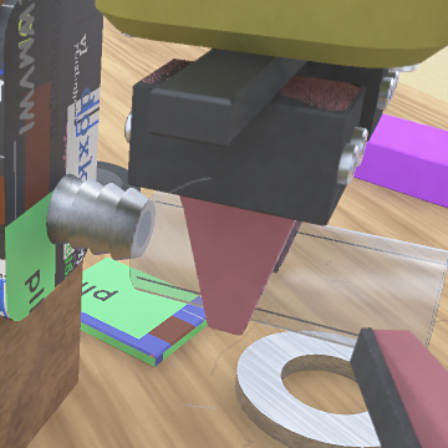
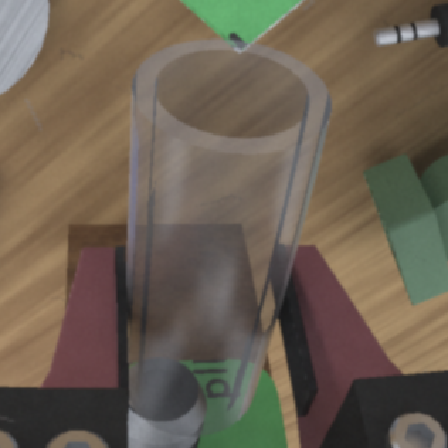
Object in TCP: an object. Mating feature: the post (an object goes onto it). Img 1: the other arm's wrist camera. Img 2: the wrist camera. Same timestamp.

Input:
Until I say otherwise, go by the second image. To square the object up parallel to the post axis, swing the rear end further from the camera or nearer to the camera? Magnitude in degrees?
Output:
further, 0.6°

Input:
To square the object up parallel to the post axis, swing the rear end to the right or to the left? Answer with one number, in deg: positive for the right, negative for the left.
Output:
-0.1
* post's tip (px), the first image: (144, 229)
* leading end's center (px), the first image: (148, 240)
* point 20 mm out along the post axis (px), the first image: (237, 251)
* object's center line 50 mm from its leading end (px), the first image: (409, 302)
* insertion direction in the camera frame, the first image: [-0.89, -0.23, 0.41]
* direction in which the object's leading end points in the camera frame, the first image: [-0.89, -0.22, 0.41]
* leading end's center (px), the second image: (189, 379)
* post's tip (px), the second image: (160, 388)
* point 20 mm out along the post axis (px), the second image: (168, 311)
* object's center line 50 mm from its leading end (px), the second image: (228, 123)
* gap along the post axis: 2.8 mm
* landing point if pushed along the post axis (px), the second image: (187, 388)
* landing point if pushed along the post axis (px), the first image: (136, 236)
